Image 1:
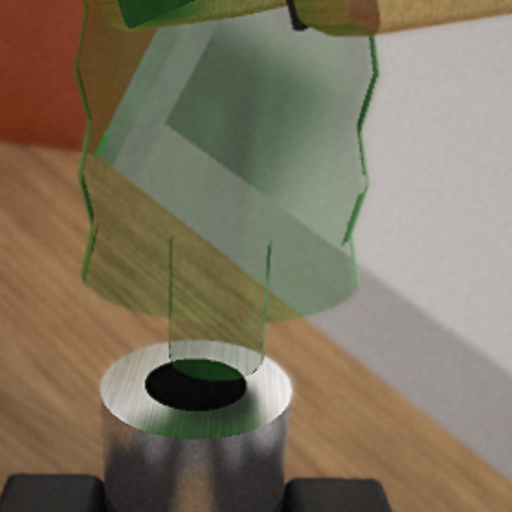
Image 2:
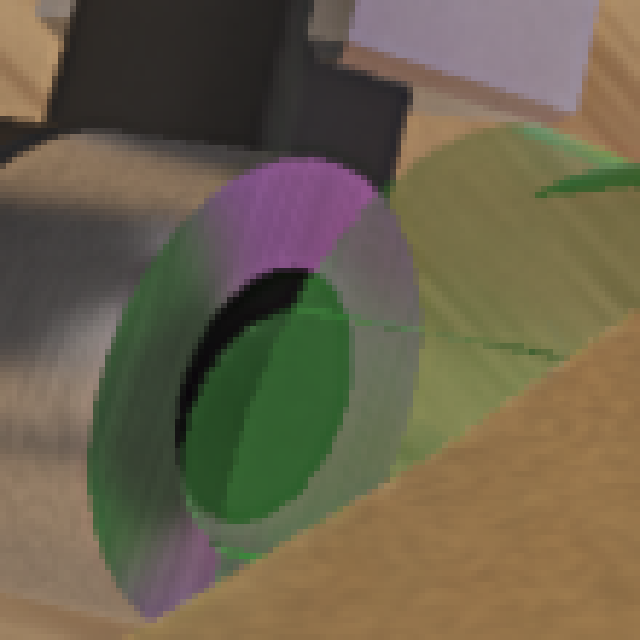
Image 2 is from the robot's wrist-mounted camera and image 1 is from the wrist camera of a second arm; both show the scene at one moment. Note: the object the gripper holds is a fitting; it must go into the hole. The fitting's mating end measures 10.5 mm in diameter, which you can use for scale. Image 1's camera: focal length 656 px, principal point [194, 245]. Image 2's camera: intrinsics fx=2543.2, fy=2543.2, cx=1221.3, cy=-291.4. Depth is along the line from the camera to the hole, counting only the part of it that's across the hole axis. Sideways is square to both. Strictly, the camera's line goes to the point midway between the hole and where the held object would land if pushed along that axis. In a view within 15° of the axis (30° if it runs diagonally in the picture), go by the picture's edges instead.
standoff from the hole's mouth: 2.3 mm
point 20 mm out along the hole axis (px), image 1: [198, 205]
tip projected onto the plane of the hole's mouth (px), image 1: [215, 376]
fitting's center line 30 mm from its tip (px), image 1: [225, 77]
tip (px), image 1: [216, 358]
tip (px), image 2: [268, 430]
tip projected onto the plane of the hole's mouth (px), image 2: [226, 422]
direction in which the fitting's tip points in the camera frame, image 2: [-0.93, -0.06, 0.37]
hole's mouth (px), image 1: [195, 383]
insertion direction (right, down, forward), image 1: [-0.01, 0.95, 0.32]
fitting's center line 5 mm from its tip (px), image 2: [361, 449]
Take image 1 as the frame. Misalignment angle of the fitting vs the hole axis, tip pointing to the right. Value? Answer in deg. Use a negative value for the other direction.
0
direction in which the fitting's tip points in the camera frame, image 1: [-0.02, 0.95, 0.30]
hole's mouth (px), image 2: [268, 393]
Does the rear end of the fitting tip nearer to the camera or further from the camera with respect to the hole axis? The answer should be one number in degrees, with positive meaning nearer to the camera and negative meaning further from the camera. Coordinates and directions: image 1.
-1
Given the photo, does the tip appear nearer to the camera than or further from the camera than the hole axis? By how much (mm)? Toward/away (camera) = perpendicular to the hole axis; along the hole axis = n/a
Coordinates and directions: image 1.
further, 1.4 mm
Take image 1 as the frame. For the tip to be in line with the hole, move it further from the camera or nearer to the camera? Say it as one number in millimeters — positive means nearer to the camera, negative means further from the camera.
1.4
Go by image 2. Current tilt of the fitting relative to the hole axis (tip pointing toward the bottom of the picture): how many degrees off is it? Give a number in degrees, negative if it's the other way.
-1
